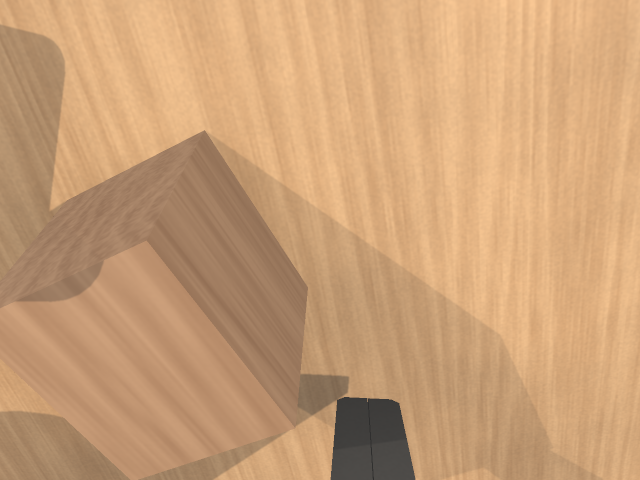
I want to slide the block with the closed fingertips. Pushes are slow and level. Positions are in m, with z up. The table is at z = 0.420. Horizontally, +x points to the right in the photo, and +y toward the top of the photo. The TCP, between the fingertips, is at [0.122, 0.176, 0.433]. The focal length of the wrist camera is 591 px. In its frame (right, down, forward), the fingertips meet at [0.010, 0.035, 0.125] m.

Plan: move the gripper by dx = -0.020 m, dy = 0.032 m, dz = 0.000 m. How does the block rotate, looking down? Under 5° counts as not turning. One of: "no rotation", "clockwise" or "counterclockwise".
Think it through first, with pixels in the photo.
The push goes from [367, 405] to [265, 280].
In the photo, it goes mostly up.
The center of mass is at [169, 302]. Projected to the push's height, it's at [177, 282].
The push's line passes right of the center of mass.
Pushing up, right of the center of mass, turns it counterclockwise.
Answer: counterclockwise
